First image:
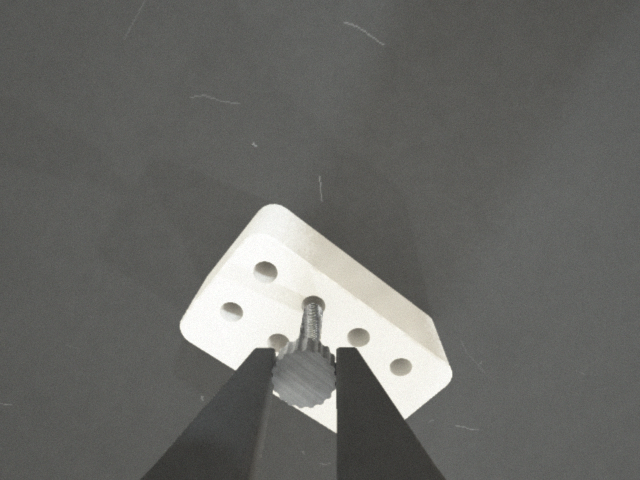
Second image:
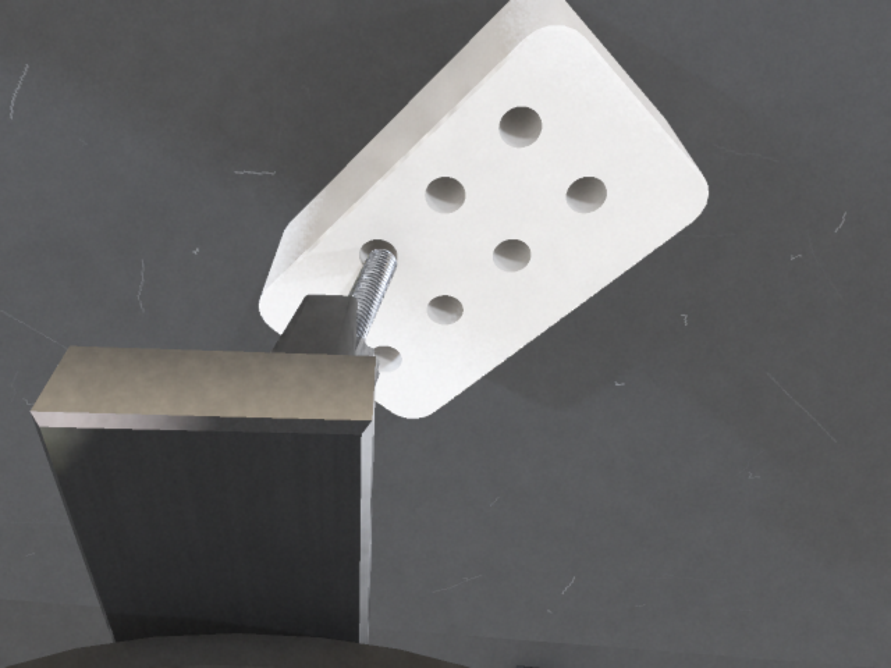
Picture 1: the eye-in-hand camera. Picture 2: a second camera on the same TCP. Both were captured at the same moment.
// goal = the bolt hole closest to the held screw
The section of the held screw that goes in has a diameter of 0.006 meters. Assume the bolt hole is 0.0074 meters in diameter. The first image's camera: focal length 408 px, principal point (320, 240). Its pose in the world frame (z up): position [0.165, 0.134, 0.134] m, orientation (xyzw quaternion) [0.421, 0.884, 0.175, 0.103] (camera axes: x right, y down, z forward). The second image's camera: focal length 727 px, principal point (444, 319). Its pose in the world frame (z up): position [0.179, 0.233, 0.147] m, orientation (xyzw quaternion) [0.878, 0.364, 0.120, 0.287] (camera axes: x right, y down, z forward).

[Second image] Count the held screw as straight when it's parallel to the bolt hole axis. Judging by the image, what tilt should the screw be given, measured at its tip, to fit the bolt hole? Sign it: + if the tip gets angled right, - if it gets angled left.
-9.9°

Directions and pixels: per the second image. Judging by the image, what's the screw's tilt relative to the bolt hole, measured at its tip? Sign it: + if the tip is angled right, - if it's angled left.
9.9°

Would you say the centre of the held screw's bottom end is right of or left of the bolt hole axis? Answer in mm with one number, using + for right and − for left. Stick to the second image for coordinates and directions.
0.9

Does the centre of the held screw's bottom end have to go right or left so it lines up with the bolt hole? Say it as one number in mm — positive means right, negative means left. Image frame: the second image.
-0.9
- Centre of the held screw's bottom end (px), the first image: (313, 312)
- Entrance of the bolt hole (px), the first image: (313, 306)
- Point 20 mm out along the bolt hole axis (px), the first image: (309, 347)
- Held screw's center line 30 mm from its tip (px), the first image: (306, 364)
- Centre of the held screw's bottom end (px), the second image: (382, 261)
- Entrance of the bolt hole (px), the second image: (378, 256)
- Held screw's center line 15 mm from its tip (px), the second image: (361, 305)
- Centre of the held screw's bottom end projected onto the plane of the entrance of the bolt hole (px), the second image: (383, 256)
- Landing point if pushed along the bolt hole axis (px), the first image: (313, 308)

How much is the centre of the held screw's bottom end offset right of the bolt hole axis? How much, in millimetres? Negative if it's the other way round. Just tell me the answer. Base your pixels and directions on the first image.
0.1
